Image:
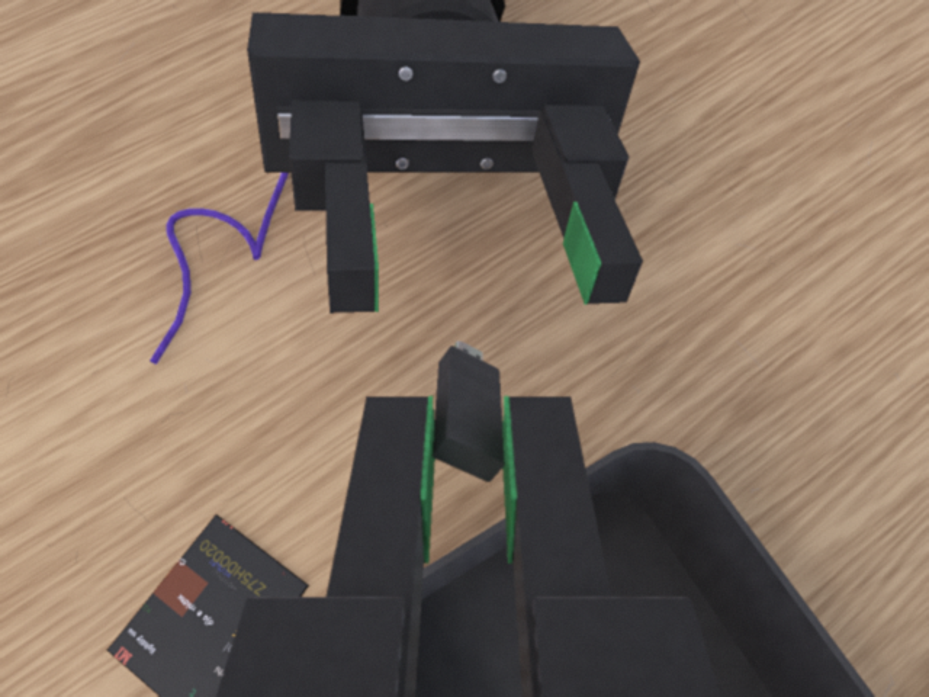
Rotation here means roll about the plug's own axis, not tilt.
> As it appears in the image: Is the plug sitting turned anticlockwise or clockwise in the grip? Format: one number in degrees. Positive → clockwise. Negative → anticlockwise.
31.5
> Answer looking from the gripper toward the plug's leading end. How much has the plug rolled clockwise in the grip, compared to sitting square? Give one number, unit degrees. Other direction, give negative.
31.5
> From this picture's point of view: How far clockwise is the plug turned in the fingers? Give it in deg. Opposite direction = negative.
31.5
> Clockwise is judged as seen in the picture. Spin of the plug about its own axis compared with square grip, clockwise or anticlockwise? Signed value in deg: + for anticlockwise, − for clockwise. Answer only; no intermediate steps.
-31.5
